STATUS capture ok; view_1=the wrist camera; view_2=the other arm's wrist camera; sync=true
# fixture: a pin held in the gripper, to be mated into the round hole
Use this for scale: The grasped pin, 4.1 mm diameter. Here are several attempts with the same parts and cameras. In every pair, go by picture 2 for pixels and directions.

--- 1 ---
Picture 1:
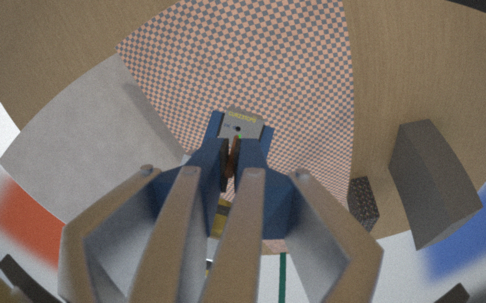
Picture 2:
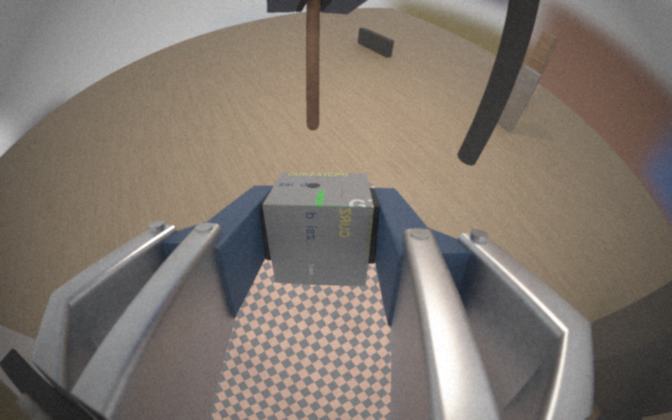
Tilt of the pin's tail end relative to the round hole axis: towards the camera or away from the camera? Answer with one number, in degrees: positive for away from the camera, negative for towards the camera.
0
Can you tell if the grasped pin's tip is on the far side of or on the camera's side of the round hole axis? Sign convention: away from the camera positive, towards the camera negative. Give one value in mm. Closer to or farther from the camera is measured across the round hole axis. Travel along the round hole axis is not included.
-1.8
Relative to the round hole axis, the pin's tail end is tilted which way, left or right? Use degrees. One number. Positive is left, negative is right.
0
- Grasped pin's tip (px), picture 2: x=313, y=130
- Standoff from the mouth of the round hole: 19.9 mm

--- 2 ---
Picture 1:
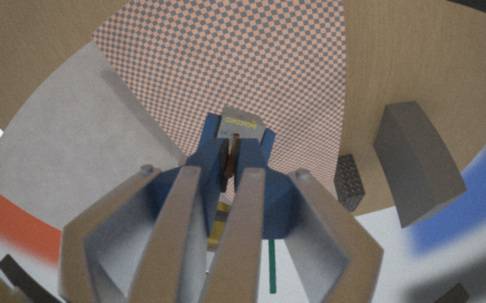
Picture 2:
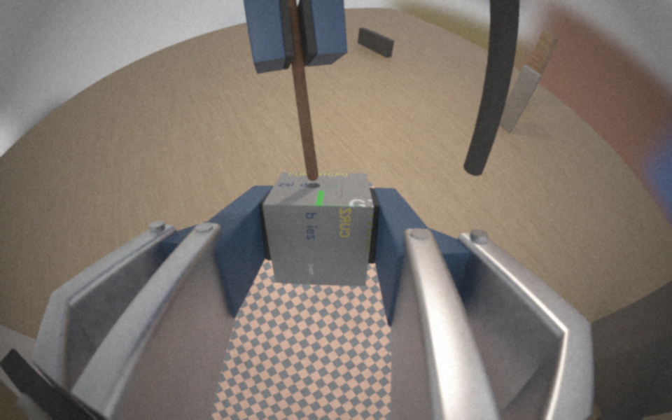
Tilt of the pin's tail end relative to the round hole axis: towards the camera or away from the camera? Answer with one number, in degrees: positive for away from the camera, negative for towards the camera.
6
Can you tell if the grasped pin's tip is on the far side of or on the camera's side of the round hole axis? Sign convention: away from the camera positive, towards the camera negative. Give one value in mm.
0.1
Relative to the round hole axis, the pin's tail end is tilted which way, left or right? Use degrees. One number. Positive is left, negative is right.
7
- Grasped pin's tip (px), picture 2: x=313, y=180
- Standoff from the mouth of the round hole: 1.8 mm

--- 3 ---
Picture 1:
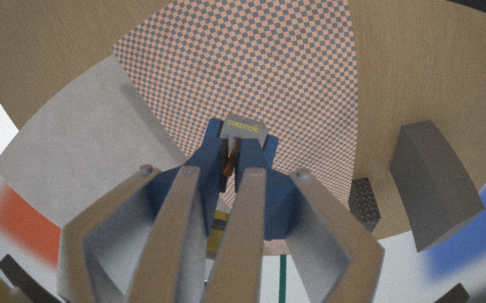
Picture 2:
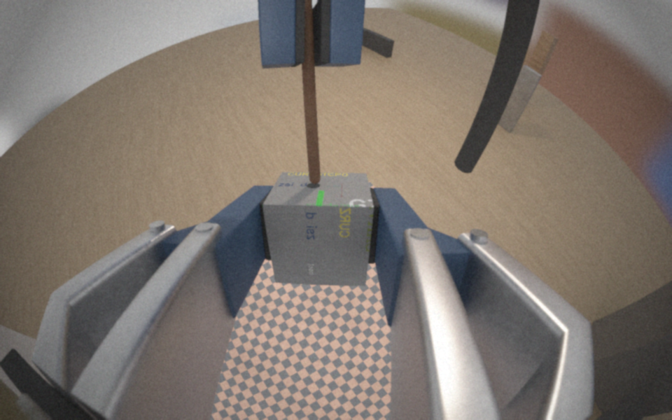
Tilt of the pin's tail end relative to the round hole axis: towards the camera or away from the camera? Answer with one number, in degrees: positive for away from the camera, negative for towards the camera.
1
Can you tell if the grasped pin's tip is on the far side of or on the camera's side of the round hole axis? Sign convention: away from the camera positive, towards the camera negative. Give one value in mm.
1.0
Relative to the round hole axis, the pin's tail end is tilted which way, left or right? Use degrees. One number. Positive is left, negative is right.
3
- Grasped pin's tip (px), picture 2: x=315, y=183
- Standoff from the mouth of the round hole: 0.4 mm

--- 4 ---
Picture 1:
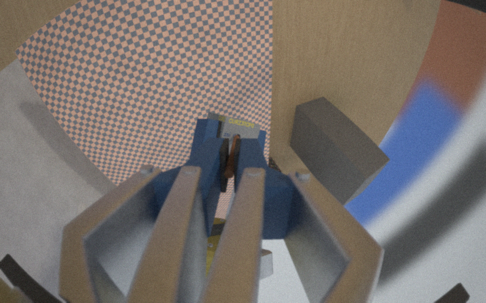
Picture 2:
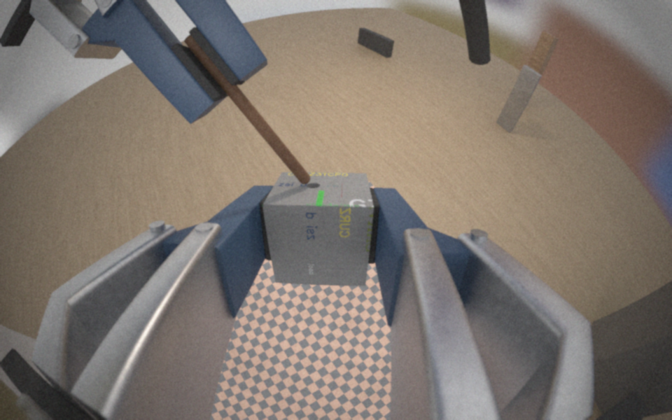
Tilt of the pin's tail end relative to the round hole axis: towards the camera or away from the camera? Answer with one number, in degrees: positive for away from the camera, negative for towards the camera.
-5
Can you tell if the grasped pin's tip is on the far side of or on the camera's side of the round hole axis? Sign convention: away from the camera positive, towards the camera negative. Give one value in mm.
0.3
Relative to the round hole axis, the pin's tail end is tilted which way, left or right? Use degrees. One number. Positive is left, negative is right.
34
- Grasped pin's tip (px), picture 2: x=307, y=182
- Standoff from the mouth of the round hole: 1.1 mm

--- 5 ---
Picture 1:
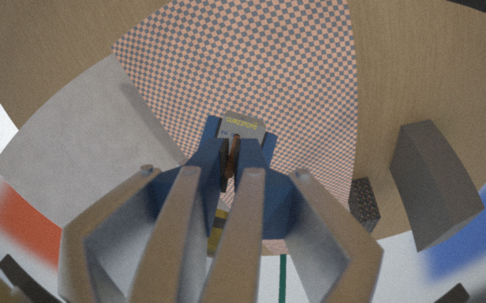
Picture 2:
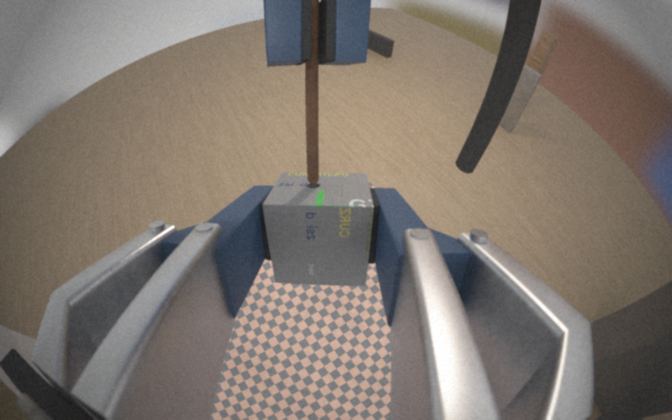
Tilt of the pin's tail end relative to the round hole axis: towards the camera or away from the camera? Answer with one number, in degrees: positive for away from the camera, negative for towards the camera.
0
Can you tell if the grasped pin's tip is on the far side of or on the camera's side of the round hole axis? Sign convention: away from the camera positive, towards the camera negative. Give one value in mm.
0.0
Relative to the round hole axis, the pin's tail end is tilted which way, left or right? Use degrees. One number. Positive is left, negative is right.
0
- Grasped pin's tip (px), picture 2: x=313, y=183
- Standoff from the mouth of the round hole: 0.8 mm
